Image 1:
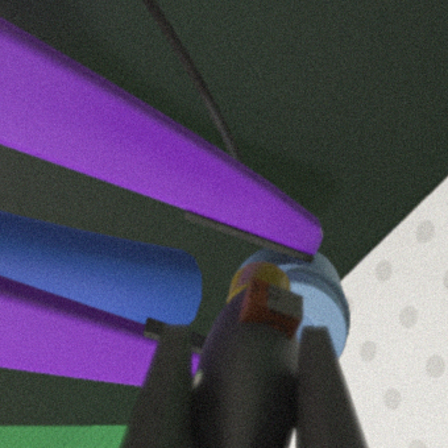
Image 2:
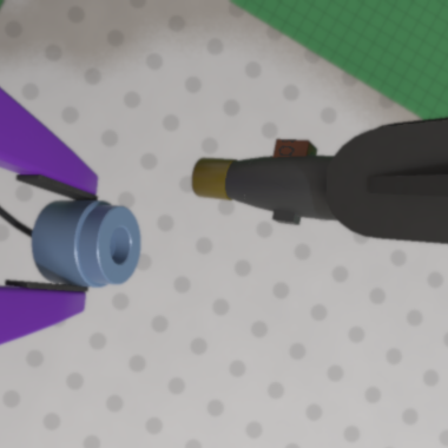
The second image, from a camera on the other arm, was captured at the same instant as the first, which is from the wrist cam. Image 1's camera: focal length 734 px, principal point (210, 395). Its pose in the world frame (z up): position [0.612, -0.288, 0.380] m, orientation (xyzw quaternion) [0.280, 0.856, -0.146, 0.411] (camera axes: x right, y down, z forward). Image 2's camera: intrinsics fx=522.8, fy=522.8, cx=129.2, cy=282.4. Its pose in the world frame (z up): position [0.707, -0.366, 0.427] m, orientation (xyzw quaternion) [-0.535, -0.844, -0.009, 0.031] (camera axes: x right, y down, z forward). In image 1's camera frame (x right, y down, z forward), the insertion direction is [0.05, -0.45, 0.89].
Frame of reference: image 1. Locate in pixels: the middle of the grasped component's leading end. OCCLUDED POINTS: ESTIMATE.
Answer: (261, 289)
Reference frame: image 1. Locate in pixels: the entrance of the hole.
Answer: (290, 336)
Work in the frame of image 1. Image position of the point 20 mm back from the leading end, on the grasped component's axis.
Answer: (252, 347)
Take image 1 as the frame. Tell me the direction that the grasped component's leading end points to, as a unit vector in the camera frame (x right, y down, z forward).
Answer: [0.12, -0.53, 0.84]
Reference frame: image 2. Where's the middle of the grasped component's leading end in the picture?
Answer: (200, 177)
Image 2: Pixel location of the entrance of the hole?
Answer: (121, 245)
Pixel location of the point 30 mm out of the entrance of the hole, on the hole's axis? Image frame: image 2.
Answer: (215, 251)
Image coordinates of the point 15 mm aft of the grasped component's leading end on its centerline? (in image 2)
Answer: (258, 182)
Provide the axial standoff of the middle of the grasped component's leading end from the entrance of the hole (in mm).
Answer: 30.1
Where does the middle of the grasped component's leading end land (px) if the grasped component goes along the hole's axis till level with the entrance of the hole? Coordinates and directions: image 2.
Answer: (100, 179)
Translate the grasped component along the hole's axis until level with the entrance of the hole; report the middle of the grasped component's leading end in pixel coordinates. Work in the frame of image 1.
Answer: (259, 239)
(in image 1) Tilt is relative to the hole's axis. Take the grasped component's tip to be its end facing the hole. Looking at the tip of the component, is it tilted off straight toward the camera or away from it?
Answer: Toward
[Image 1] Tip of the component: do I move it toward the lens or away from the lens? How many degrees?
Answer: Away from the lens, 4°
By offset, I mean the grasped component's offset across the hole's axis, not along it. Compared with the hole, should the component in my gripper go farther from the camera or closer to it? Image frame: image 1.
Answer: It should go farther from the camera.
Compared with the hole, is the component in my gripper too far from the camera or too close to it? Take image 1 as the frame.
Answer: It's too close to the camera.
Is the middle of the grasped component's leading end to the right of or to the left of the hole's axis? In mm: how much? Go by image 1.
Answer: 4.5 mm left
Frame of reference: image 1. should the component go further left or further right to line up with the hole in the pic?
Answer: further right
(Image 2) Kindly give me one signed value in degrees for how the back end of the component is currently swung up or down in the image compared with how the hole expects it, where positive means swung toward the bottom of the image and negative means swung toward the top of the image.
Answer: +6°
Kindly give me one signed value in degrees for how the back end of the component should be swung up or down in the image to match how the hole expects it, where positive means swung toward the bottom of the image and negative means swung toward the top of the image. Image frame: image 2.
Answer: -6°
